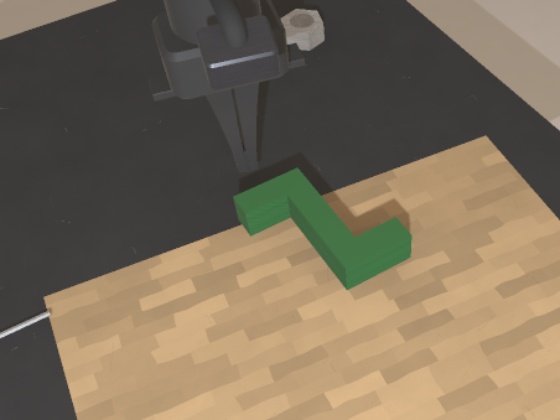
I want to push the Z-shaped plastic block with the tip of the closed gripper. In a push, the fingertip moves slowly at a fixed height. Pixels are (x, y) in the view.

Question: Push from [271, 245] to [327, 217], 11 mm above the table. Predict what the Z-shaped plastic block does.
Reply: It slides, and turns clockwise by about 15° (seen from above).
